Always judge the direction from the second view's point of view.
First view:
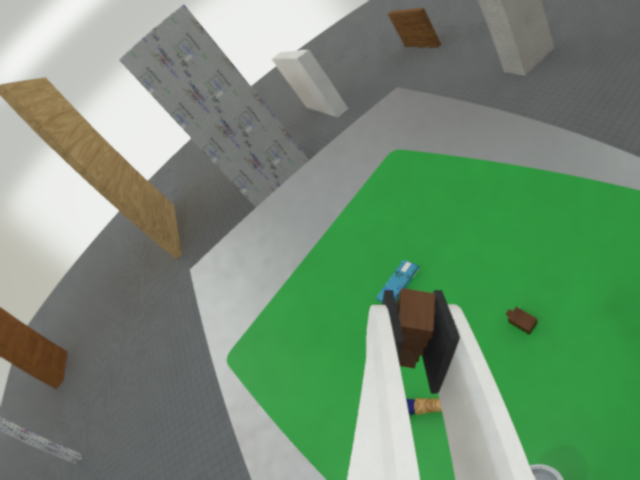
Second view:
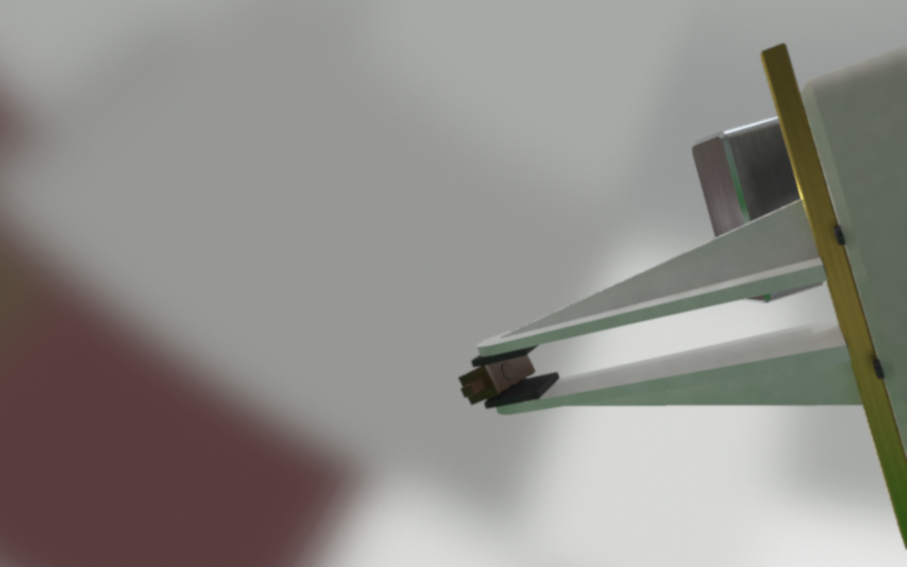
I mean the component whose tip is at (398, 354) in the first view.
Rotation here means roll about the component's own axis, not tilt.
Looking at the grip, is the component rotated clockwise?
no
